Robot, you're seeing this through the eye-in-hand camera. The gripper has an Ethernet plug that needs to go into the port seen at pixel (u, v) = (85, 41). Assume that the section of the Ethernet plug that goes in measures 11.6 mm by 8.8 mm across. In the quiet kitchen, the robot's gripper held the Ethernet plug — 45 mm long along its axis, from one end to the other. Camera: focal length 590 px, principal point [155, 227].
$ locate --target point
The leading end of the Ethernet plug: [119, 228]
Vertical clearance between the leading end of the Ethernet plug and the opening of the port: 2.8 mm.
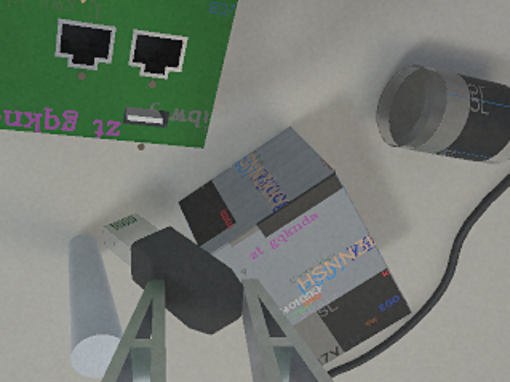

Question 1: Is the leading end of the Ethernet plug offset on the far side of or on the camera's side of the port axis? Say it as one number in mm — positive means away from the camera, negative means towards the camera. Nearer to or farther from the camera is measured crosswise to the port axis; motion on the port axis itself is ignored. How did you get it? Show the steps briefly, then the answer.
Tip at [119, 228], port at [85, 41]
Gap along the axis ≈ 2.8 mm
Pushed straight in, it lands at [118, 223]
Its miss has a component of 182.9 px away from the camera
Scale that way ≈ 3.42 px/mm
Offset = 182.9 / 3.42 = 53.5 mm
=> 53.5
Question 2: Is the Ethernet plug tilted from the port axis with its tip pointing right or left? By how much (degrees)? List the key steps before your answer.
Tip at [119, 228]
30 mm back along its center line: [186, 279]
If it were straight, that would be at [135, 290]
The difference has a component of 51.8 px right
At about 3.93 px/mm, that's 51.8 / 3.93 = 13.2 mm
Its rear end leans asin(13.2 / 30) = 26° that way, so its tip points left
=> left, 26°
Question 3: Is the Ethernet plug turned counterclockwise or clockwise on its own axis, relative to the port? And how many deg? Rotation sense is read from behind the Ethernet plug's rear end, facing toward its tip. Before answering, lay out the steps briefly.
Across its tip, its midline runs from [103, 235] to [135, 221]
Matched to the port, that would run from [103, 232] to [135, 225]
So it's rolled about 11° counterclockwise
=> counterclockwise, 11°
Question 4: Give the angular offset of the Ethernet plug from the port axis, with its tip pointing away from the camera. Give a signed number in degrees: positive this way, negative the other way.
-8
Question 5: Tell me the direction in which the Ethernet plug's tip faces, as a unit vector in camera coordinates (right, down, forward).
[-0.61, -0.44, 0.66]
